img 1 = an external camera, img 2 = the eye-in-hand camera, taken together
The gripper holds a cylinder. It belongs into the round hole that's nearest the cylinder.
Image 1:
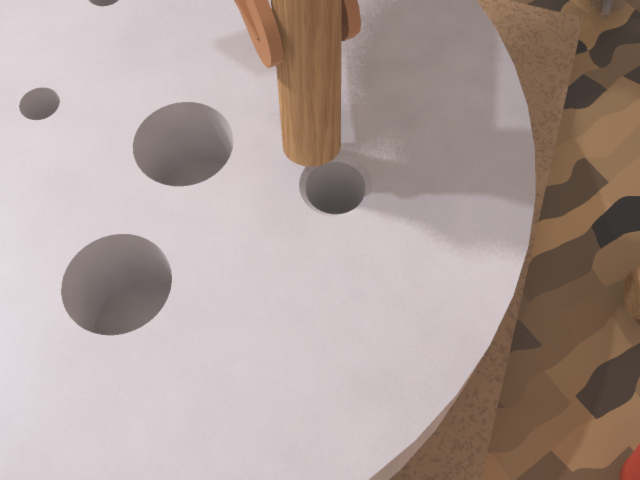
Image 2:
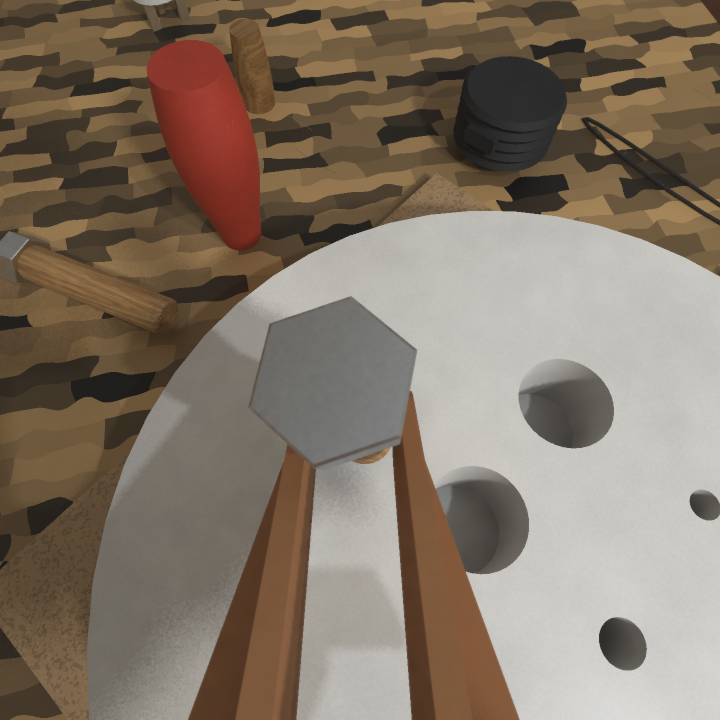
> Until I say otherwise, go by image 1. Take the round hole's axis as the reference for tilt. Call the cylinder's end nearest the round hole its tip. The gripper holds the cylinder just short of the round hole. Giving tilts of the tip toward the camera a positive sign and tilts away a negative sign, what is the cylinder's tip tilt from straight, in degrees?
+11°

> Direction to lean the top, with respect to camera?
Toward the camera.

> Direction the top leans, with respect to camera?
Away from the camera.

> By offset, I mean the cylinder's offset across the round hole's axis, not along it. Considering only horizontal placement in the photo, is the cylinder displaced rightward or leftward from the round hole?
It's displaced leftward.

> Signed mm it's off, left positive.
7.8 mm

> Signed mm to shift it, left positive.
-7.8 mm

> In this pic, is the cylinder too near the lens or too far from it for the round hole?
Too far

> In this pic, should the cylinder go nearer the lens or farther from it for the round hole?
Nearer
